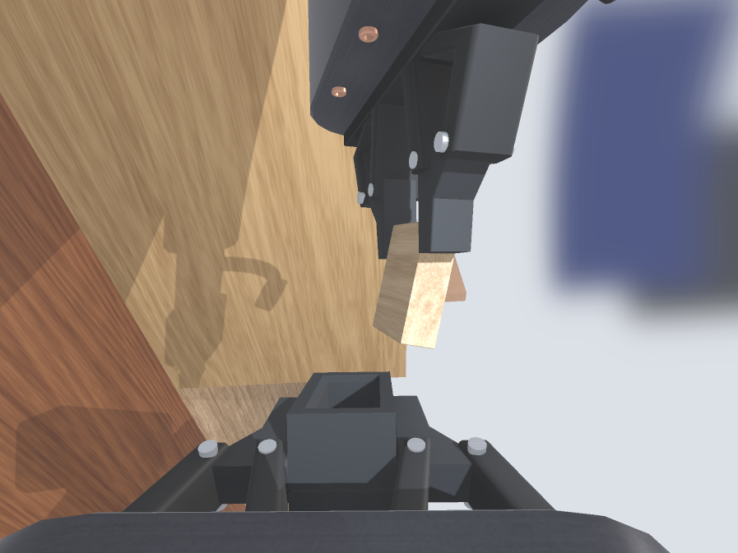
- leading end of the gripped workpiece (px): (400, 336)
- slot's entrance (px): (347, 388)
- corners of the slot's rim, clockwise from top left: (328, 376), (373, 375), (372, 405), (313, 406)
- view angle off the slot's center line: 75°
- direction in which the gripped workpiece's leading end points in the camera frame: [-0.20, 0.98, 0.02]
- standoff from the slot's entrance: 0.014 m
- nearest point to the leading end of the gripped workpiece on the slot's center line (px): (346, 341)
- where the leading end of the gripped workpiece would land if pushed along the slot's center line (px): (401, 380)

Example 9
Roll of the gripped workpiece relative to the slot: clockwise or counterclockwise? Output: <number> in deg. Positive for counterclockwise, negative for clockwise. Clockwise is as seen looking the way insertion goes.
18

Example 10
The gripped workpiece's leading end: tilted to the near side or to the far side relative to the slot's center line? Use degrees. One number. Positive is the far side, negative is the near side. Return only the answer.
1

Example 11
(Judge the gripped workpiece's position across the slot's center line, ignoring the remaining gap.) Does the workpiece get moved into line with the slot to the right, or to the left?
left

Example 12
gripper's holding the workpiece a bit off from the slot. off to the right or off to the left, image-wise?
to the right

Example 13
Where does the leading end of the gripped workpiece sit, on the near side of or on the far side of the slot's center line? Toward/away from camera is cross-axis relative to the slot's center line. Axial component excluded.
far side

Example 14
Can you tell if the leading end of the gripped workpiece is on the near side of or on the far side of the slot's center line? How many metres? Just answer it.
0.008 m to the far side

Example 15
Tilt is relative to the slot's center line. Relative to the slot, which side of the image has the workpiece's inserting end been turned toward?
Left
